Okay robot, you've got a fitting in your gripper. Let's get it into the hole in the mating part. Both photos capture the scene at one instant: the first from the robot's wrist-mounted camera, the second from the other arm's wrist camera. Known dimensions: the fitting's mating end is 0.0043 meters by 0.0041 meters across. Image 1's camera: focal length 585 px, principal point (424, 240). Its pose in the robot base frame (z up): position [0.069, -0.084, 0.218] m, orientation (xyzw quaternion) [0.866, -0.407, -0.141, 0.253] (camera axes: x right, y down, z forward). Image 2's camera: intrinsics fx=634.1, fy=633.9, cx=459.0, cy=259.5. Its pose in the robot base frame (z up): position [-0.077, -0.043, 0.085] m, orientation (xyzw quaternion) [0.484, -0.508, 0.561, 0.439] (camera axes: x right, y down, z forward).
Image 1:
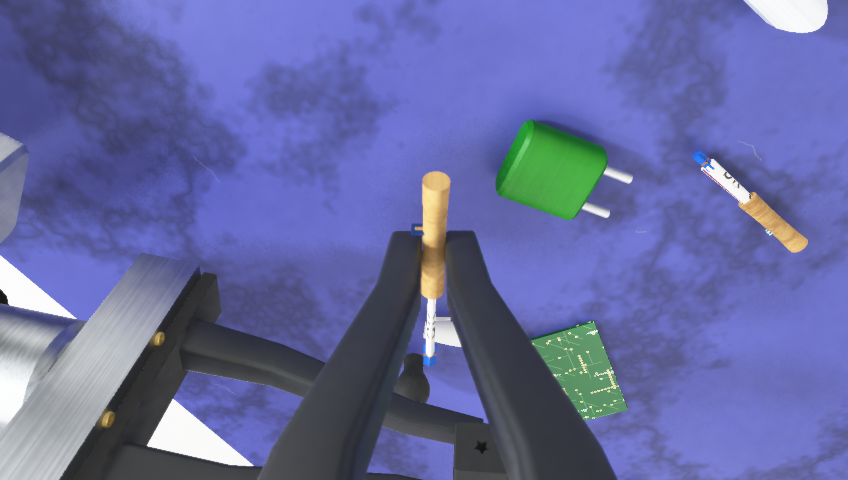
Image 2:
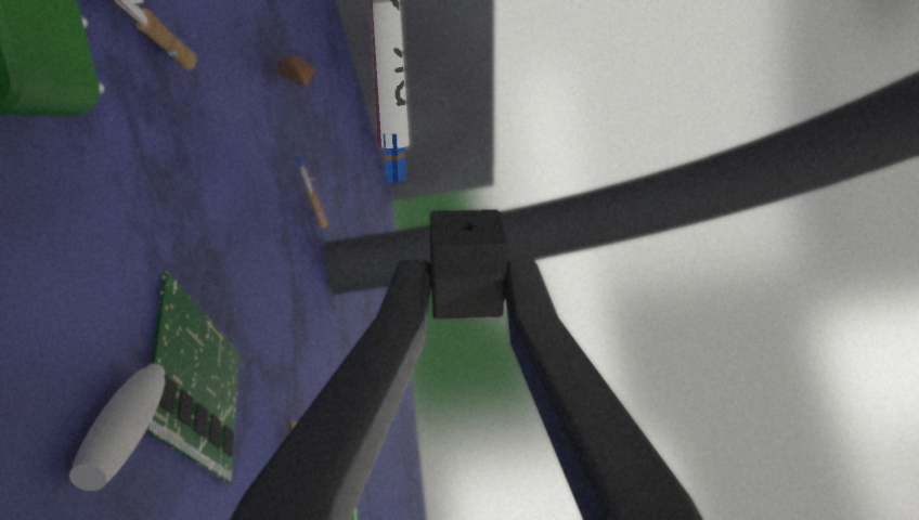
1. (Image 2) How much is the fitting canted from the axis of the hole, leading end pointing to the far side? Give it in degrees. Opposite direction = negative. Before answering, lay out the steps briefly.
If it were straight, the fitting would be seen about 64° from end-on
It's seen about 66° from end-on
Its rear end leans 66 - 64 = 2° to the far side, so its leading end points to the near side
Final answer: -2
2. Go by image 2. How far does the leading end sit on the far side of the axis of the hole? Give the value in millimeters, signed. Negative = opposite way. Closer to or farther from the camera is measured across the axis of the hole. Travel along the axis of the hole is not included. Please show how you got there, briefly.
Image 2: leading end at (394, 179), hole at (467, 226)
Image 1: leading end at (429, 362), hole at (481, 446)
Let g be the gap along the axis, d the offset away from image 2's camera, and s the offset to the right in image 2
s ≈ -16.3 mm
In image 2 it looks 9.5 mm out along the axis: 0.87 g + 0.5 d + 0.03 s = 9.5
In image 1 it looks -20.6 mm across the axis (right is positive): 1.0 d + 0.09 s = -20.6
Solving: g = 22.5 mm, d = -19.1 mm
Final answer: -19.1
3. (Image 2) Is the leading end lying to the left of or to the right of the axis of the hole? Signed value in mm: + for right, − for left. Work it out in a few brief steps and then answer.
Leading end at (394, 179), hole at (467, 226)
Gap along the axis ≈ 22.6 mm
Pushed straight in, it lands at (399, 269)
Its miss has a component of 68.1 px left
Scale that way ≈ 4.17 px/mm
Offset = 68.1 / 4.17 = 16.3 mm
Final answer: -16.3
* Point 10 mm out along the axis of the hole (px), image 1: (483, 430)
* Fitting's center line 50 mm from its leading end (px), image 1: (433, 252)
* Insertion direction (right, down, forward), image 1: [0.01, 0.76, 0.65]
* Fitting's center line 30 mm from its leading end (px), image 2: (386, 29)
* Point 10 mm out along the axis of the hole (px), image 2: (467, 191)
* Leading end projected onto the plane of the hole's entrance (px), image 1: (429, 401)
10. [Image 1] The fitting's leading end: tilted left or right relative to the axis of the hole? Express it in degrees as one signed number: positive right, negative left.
-1
